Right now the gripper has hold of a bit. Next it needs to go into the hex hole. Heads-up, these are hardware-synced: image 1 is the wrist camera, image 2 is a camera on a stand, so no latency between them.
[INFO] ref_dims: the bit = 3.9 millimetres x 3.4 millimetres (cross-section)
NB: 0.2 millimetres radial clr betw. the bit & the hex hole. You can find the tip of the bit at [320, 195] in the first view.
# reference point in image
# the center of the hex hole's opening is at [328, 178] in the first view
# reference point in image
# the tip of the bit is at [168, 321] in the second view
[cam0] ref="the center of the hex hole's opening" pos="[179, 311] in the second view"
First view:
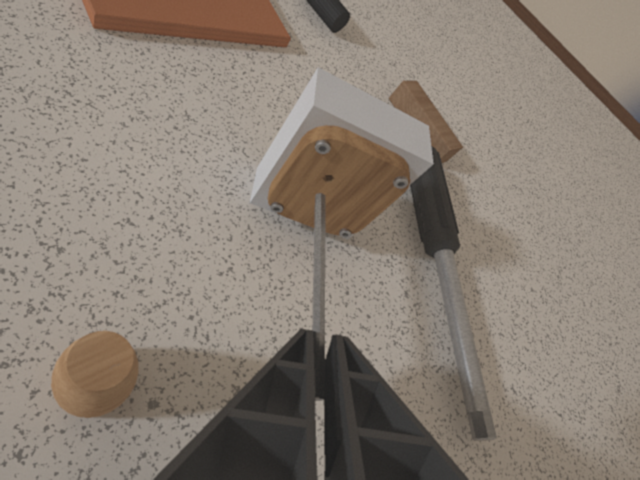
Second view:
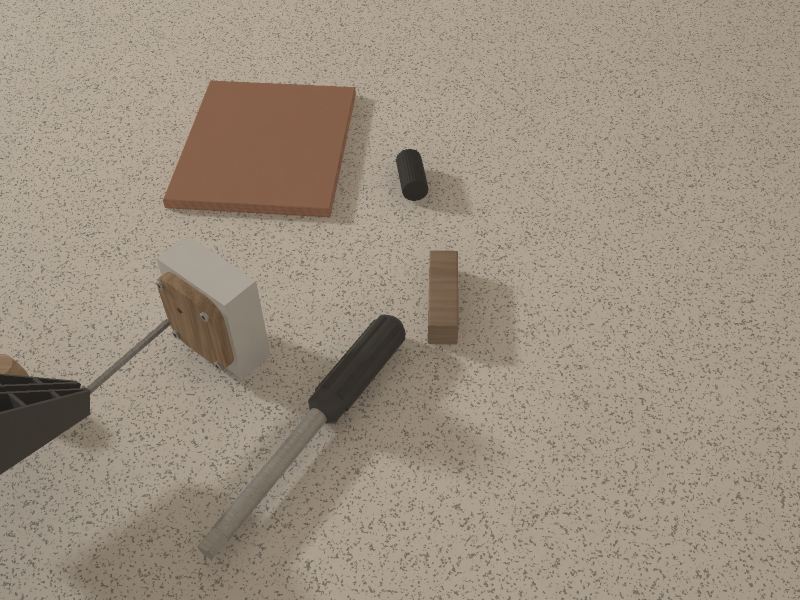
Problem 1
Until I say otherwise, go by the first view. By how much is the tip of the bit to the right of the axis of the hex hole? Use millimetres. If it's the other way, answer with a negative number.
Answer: -2.5

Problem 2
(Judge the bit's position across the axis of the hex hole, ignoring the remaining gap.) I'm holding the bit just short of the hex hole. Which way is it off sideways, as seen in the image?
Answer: Left.

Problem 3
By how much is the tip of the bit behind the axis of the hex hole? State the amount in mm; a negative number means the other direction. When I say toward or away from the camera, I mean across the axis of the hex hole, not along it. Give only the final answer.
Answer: 1.8

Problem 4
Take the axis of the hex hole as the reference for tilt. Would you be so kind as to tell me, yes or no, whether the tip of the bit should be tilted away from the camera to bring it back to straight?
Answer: Yes

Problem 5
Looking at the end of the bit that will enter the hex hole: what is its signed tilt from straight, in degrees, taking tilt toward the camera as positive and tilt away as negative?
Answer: 2°

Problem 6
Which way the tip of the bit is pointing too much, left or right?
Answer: It points too much to the left.

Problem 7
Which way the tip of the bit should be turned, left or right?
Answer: It should be turned to the right.

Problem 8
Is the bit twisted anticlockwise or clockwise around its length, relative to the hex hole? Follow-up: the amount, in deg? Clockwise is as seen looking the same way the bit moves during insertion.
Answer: Can't tell exactly from this view: somewhere between 4 deg anticlockwise and 35 deg anticlockwise. I'd look again from closer, or from another side.

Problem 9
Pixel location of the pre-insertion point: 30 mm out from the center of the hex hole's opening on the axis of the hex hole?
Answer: [323, 249]

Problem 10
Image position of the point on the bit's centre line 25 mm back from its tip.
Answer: [319, 258]

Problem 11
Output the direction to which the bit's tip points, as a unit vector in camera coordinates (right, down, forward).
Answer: [0.01, -0.85, 0.53]

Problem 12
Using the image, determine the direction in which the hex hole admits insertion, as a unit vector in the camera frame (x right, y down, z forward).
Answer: [0.07, -0.83, 0.56]

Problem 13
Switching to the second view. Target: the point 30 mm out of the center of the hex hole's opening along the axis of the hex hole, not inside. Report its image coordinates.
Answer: [130, 349]

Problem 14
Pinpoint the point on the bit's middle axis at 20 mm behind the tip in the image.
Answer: [137, 348]

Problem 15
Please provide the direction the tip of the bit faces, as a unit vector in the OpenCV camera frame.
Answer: [0.59, -0.61, 0.53]

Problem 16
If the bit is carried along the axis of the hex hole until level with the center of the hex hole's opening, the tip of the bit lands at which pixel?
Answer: [179, 313]

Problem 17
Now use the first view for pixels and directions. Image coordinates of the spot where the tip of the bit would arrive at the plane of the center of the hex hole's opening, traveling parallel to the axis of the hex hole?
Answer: [321, 181]

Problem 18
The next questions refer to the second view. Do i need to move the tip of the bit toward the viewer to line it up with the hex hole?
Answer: Yes

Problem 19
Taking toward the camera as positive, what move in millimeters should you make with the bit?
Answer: 3.0 mm
